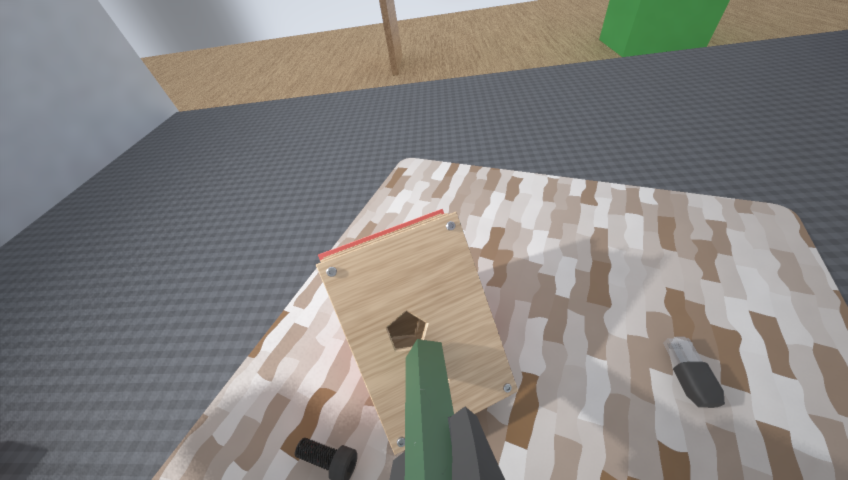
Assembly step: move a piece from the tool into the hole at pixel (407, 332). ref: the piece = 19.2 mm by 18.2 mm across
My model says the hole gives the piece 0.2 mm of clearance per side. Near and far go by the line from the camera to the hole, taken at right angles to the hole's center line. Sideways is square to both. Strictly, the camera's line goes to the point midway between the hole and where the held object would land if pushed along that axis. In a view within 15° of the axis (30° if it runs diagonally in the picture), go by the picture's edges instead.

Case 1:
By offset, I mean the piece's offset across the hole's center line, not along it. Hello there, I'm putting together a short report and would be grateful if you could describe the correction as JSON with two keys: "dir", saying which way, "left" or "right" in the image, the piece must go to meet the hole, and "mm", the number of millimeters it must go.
{"dir": "left", "mm": 3.4}
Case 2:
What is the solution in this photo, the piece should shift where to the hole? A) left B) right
A
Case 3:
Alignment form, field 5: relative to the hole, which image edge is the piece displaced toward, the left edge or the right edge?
Right edge
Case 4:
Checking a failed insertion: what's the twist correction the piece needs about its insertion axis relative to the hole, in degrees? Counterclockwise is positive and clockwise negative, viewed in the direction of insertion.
-24.6°
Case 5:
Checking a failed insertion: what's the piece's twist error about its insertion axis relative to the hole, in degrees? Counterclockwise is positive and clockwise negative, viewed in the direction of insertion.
24.6°
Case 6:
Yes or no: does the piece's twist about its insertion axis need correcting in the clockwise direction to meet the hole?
Yes
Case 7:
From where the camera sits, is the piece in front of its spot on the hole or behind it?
behind
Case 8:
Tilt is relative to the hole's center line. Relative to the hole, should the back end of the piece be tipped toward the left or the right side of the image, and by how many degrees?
Toward the right side, 13.8 degrees
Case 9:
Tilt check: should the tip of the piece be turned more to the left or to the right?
left
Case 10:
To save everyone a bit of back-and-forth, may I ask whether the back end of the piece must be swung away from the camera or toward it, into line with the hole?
Toward
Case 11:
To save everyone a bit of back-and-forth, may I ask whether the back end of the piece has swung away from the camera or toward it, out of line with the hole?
Away
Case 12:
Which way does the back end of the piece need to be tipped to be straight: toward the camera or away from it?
The back end needs to be tipped toward the camera.
